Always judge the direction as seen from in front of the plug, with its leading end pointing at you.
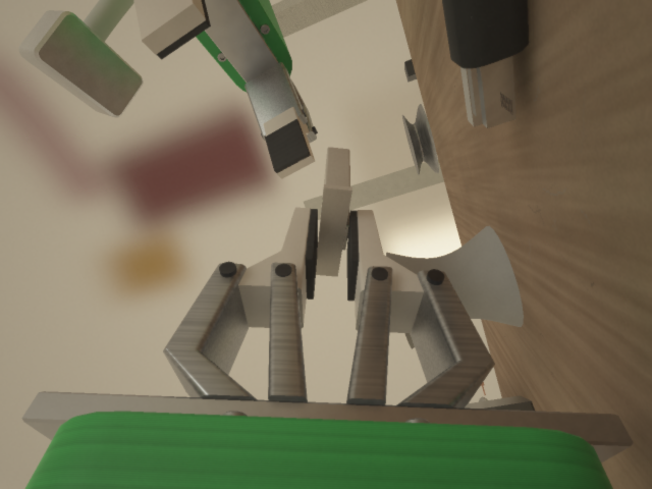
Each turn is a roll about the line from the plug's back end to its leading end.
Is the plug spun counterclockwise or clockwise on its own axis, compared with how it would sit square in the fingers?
Counterclockwise
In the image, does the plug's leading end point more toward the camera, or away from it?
Away
